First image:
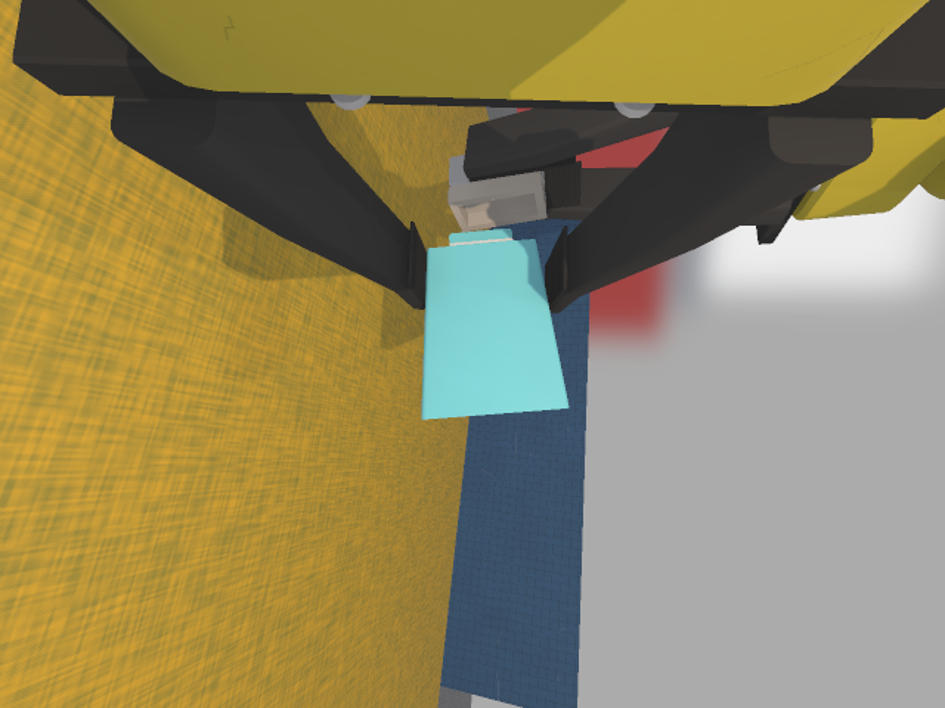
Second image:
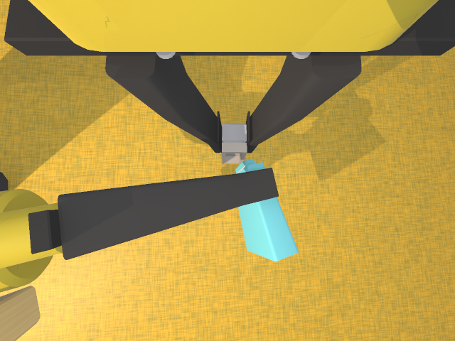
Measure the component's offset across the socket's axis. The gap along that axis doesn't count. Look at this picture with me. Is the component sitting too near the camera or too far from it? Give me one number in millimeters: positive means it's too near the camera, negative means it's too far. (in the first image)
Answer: -12 mm
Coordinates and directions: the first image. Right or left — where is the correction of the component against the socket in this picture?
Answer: Right
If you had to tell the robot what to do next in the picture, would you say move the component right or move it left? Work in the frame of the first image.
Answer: I'd say move it right.
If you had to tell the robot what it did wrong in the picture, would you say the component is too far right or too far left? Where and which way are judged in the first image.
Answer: I'd say it's too far left.
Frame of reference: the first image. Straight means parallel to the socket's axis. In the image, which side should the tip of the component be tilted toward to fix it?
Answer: Right
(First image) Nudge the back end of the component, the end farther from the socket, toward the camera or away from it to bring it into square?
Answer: Toward the camera
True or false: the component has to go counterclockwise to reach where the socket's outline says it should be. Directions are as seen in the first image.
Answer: True.
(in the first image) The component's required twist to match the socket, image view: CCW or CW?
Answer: CCW
